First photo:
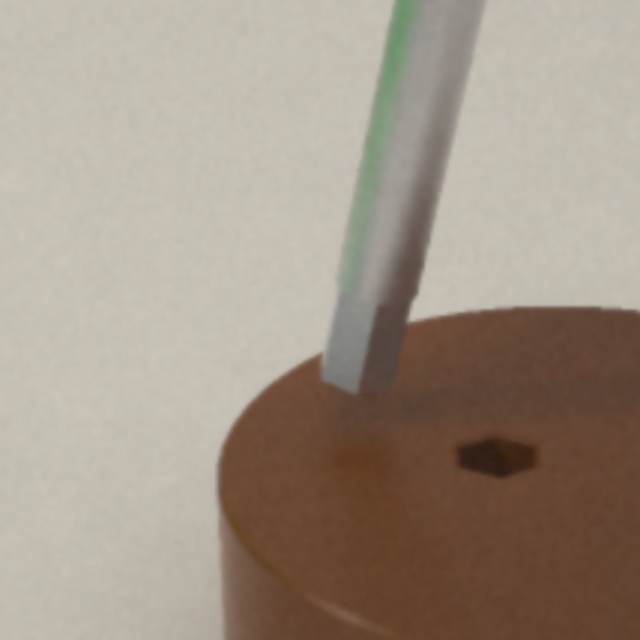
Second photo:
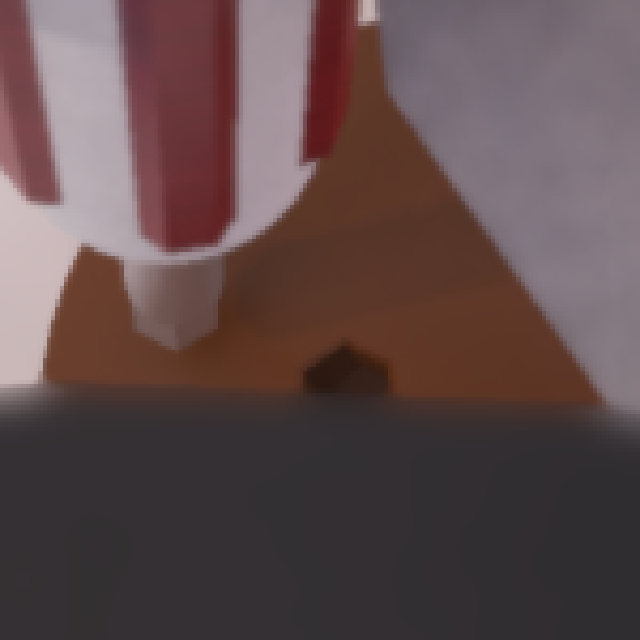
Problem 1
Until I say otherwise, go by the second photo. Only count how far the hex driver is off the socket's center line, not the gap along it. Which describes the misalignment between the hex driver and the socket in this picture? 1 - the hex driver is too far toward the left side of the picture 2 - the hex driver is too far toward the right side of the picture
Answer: 1
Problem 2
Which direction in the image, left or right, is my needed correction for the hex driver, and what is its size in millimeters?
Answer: Right, 13.4 mm
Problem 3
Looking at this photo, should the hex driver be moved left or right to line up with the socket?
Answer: It should be moved right.
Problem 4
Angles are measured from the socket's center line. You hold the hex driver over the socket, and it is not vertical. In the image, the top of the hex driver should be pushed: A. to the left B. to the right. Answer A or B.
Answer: A
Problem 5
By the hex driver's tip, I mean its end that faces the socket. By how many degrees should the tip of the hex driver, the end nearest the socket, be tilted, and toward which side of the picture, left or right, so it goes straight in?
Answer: 12° to the right
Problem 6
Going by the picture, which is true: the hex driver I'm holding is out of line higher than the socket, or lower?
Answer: higher
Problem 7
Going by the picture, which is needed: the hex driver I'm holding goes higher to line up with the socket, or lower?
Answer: lower
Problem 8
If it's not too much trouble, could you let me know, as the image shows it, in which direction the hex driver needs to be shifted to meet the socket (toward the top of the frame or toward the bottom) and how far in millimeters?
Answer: Toward the bottom of the frame, 6.9 mm
